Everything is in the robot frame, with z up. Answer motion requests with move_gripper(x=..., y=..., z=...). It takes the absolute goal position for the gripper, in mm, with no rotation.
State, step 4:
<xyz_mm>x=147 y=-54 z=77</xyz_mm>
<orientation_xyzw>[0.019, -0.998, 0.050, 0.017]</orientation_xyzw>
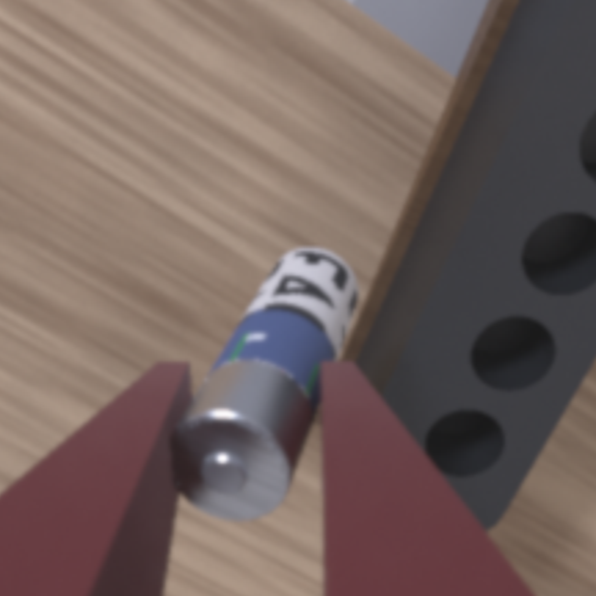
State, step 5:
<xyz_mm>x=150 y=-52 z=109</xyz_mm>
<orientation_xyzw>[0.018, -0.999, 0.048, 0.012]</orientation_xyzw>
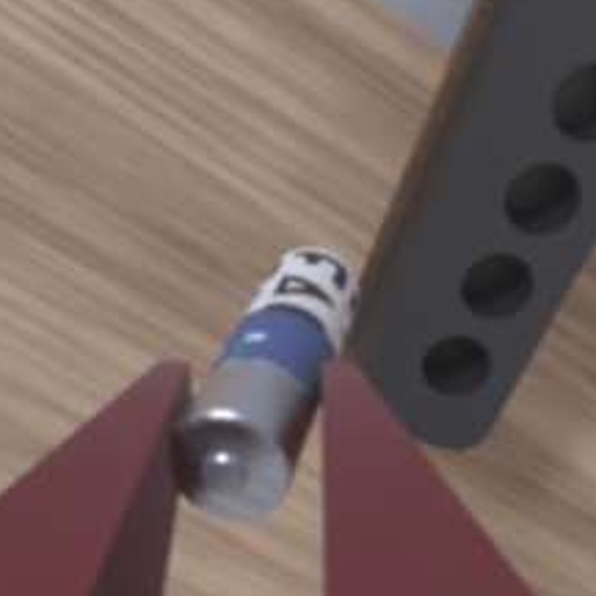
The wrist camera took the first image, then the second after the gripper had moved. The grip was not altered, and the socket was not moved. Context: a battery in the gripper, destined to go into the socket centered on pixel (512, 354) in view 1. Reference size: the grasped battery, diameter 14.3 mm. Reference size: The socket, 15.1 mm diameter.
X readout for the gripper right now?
150 mm
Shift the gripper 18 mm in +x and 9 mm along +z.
move_gripper(x=168, y=-52, z=118)
